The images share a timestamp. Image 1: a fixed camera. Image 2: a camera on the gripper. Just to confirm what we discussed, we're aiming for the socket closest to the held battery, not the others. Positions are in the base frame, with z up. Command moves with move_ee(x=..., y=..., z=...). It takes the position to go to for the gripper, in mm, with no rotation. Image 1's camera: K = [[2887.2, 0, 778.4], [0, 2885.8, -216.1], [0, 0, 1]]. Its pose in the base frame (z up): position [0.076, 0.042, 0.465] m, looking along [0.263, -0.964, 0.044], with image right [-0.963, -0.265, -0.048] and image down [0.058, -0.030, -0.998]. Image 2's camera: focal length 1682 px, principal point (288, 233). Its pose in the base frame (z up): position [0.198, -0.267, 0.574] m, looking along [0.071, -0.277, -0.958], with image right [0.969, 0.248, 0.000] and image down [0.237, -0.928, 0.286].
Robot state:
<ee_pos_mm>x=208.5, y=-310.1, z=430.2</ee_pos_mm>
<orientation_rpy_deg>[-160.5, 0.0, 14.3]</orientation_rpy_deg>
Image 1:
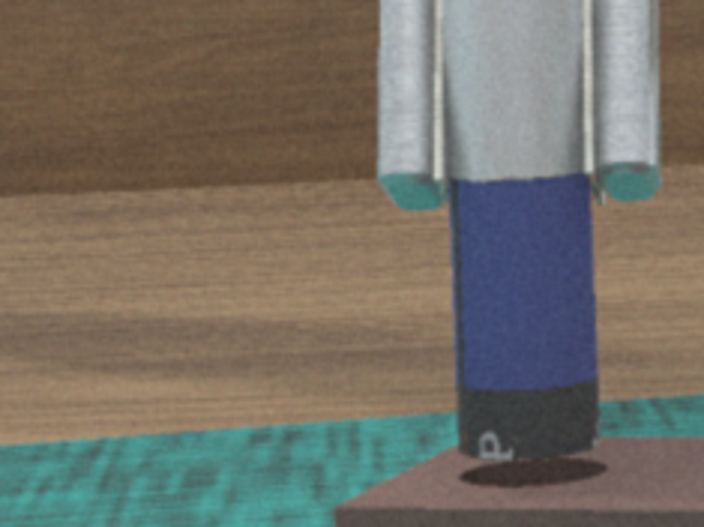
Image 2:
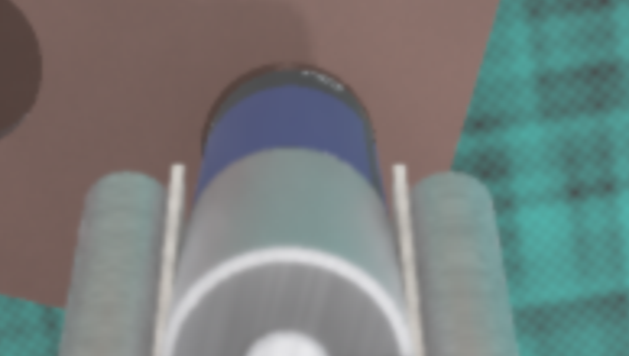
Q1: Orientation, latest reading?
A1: [-160.5, 0.0, 14.3]
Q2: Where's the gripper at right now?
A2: x=208.5, y=-310.1, z=430.2
